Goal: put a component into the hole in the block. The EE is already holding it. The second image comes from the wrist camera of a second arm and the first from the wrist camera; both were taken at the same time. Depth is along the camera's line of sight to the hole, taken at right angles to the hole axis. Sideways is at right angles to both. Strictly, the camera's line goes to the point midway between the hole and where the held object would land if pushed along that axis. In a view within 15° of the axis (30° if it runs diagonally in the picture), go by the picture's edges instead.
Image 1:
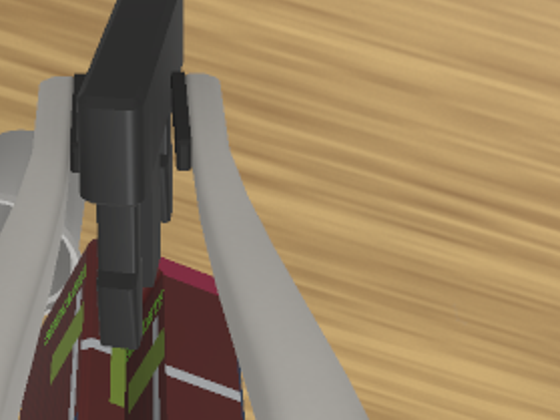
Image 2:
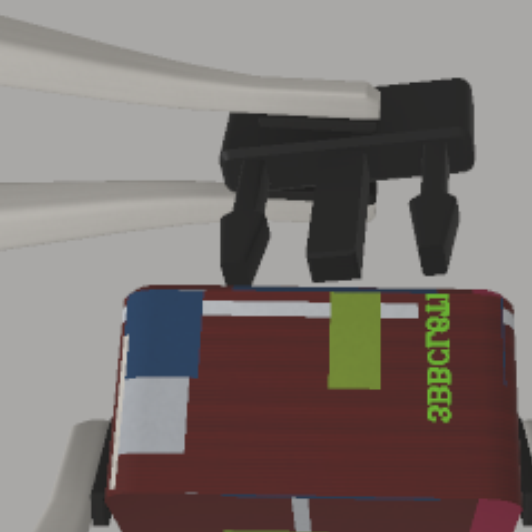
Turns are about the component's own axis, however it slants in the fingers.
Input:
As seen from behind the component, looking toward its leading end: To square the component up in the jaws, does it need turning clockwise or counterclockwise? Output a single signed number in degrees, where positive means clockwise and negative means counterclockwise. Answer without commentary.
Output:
-10.7

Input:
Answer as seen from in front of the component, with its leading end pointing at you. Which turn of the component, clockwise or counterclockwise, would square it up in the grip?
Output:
Clockwise

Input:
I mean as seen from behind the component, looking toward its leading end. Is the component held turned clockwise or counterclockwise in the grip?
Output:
Clockwise

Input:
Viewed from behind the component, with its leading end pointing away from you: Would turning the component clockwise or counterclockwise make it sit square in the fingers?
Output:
Counterclockwise

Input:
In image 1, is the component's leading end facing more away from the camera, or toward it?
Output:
Away
